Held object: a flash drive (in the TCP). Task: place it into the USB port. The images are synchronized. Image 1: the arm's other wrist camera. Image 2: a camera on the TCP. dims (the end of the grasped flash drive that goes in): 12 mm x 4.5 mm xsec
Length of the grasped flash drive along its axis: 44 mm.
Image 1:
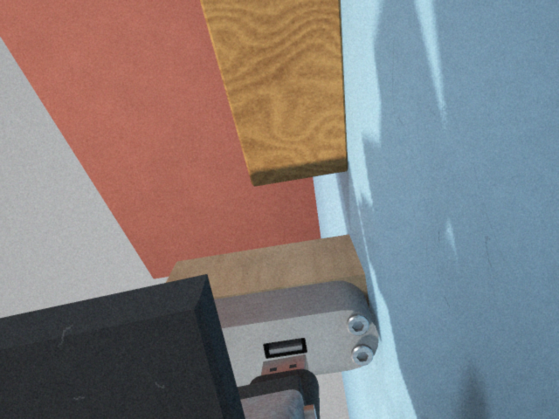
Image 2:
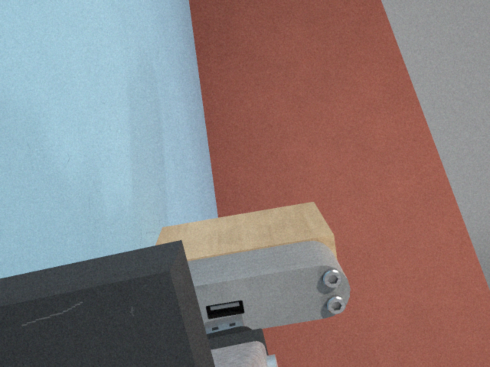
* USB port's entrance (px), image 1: [285, 348]
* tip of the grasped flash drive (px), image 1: [285, 364]
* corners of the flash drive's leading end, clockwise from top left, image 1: [262, 361], [305, 353], [309, 368], [266, 375]
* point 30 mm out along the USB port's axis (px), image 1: [285, 405]
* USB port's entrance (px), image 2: [225, 309]
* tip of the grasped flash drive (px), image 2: [224, 324]
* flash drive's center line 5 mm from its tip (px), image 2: [225, 332]
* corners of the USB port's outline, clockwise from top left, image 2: [205, 306], [242, 299], [244, 313], [208, 319]
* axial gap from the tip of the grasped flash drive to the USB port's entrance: 9.8 mm
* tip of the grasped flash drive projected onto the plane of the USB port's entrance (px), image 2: [224, 309]
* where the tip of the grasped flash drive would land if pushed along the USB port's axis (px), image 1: [285, 348]
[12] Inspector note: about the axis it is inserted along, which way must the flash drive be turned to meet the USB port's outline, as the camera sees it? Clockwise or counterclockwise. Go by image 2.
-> clockwise
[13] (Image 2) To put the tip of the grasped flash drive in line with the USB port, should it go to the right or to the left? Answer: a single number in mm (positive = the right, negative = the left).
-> 0.1
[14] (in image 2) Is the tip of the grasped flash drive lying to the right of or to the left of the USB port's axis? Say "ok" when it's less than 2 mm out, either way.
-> ok
